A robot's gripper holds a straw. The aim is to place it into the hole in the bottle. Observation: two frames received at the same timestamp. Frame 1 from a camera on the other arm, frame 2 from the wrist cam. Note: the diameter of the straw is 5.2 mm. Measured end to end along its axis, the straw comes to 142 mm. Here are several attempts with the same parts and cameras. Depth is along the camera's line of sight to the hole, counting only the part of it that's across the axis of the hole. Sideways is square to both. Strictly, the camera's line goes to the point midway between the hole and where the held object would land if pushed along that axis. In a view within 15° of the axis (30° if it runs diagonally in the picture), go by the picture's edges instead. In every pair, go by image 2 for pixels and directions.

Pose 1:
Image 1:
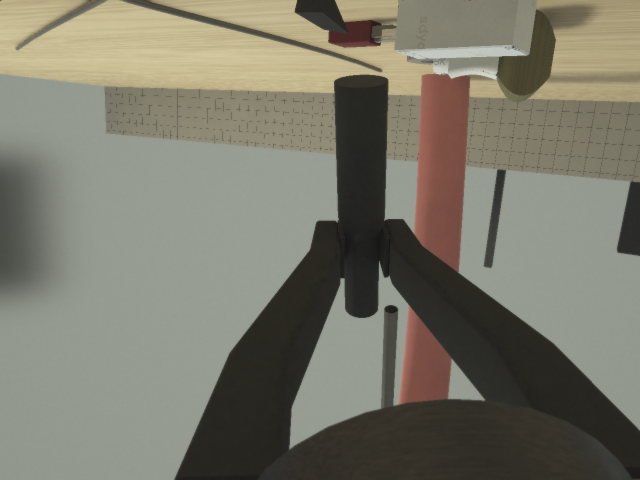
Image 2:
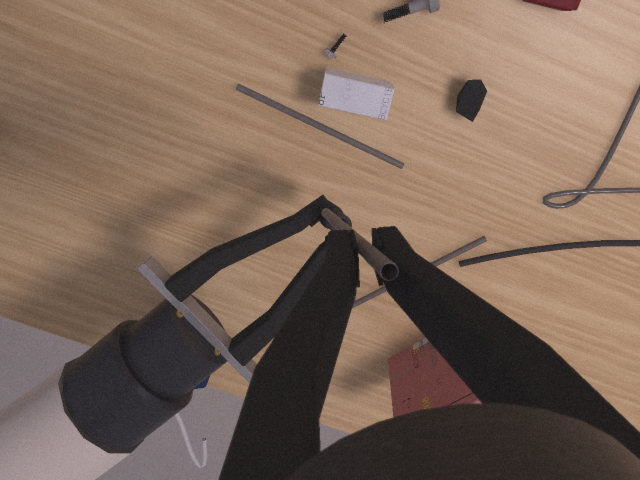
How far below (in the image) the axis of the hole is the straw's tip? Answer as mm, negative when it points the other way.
-7
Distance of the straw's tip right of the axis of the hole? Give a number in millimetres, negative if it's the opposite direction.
-8
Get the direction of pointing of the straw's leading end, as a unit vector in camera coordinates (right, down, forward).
[-0.11, -0.17, 0.98]

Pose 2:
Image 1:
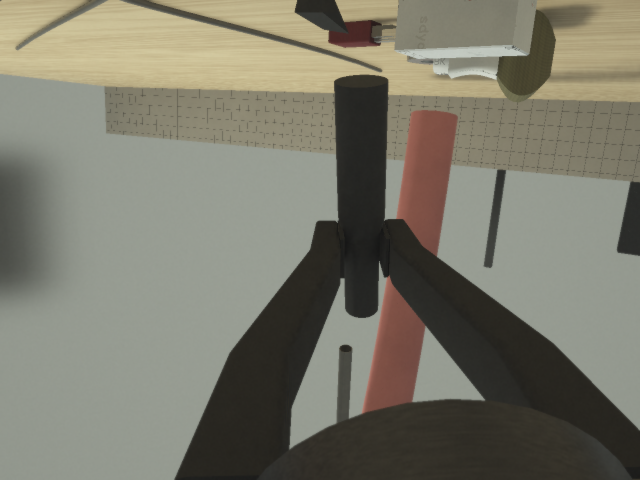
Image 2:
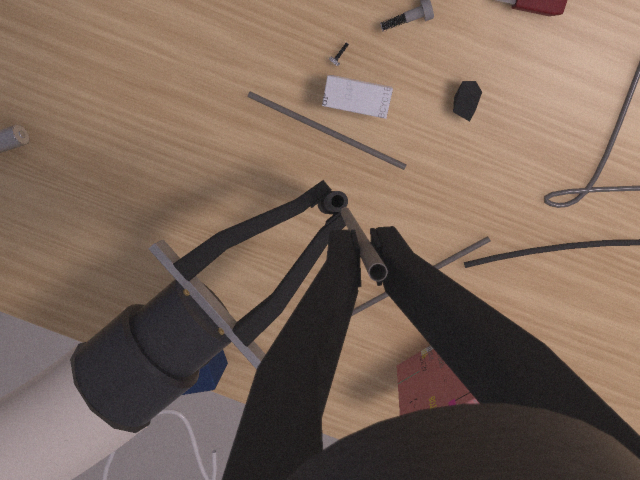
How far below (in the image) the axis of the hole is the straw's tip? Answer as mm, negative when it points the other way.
6
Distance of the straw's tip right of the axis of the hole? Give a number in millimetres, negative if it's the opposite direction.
3
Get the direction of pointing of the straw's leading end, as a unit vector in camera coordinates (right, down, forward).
[-0.01, -0.17, 0.99]

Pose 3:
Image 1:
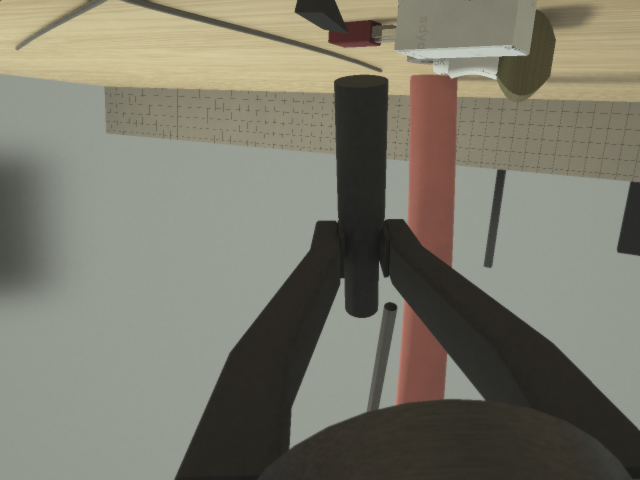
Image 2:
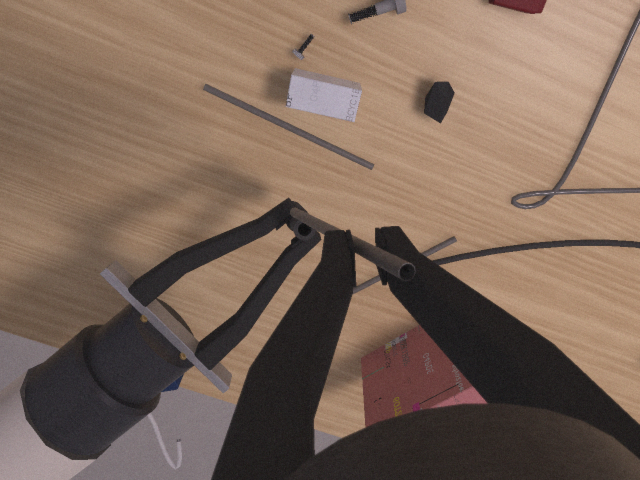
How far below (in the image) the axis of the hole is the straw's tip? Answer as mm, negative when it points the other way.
-10
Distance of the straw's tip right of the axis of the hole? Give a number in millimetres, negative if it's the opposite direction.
-6
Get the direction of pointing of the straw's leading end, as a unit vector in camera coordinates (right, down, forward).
[-0.27, -0.17, 0.95]

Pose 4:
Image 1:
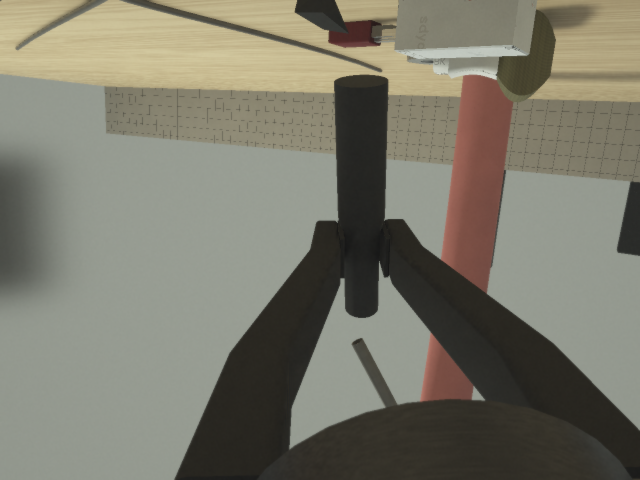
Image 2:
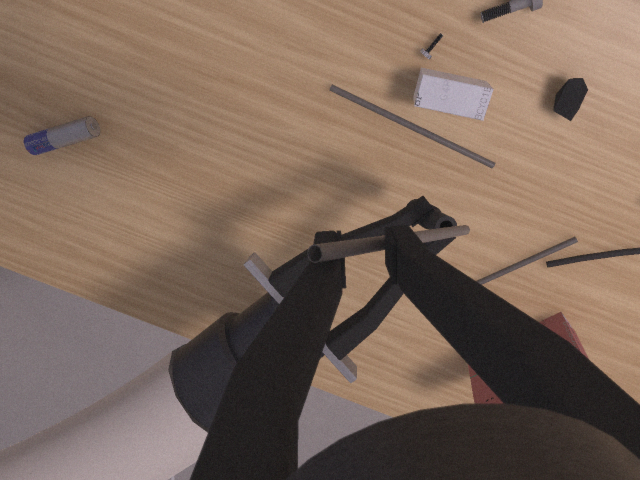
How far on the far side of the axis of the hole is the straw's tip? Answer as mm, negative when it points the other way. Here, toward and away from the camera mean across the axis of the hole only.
3
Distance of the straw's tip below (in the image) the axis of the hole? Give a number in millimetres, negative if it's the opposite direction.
-3
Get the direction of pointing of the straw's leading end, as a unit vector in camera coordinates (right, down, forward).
[0.54, -0.06, 0.84]

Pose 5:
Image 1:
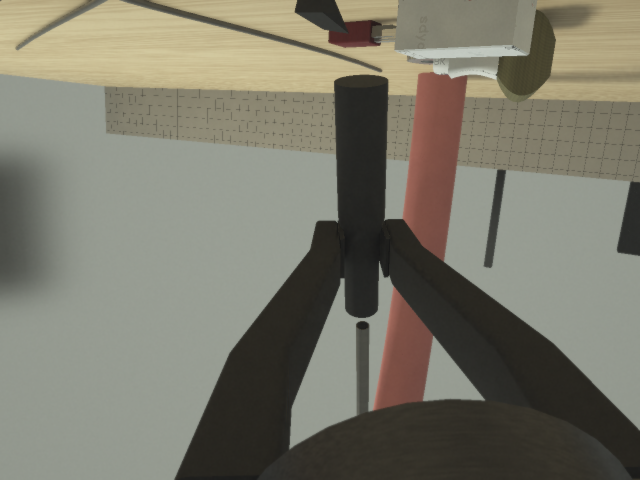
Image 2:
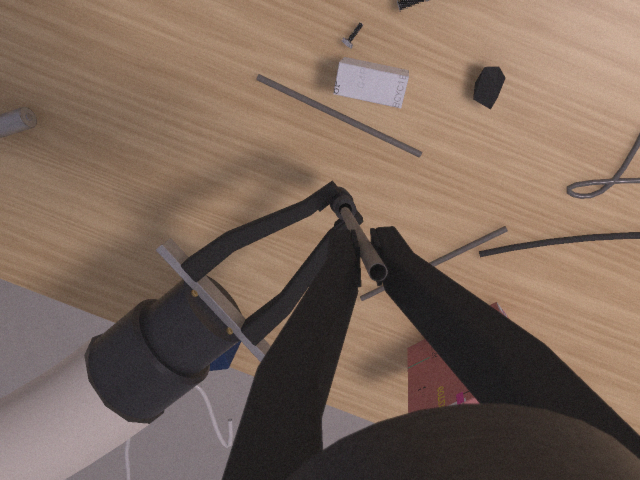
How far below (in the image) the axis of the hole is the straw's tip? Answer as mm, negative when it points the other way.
0
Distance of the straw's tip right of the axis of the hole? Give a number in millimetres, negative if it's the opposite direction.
-1
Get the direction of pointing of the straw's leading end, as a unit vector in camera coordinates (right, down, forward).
[-0.01, -0.17, 0.99]
